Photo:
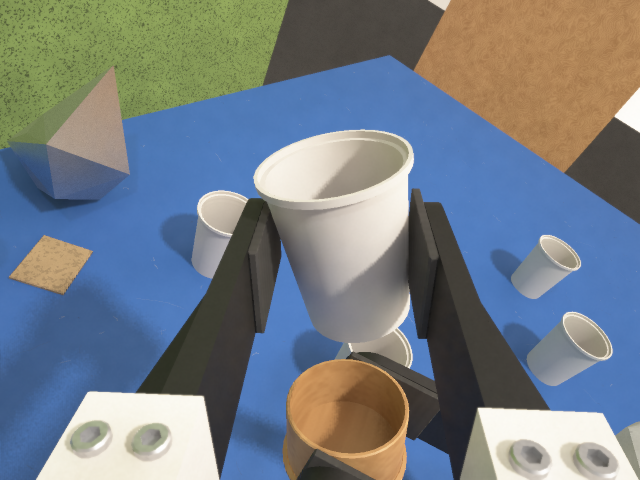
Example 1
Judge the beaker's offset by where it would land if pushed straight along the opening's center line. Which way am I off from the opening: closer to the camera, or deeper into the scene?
Deeper into the scene.
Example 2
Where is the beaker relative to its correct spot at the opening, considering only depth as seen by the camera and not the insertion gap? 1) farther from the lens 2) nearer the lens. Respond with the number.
1
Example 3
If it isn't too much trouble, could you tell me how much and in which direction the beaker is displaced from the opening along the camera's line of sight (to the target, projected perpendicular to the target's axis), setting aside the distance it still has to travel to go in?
16.4 mm away from the camera
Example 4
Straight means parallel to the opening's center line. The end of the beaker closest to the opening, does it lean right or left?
It leans right.
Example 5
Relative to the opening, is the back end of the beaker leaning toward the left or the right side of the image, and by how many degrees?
Toward the left side, 11.1 degrees
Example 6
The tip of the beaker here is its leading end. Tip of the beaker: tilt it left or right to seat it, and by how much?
Left by 11.1°
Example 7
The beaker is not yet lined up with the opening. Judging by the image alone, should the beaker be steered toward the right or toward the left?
Toward the left
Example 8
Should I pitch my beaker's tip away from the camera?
No.
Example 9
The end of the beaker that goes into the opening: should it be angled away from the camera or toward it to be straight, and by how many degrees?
Toward the camera, 4.1°
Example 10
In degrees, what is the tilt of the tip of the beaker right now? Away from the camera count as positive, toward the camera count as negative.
+4.1°
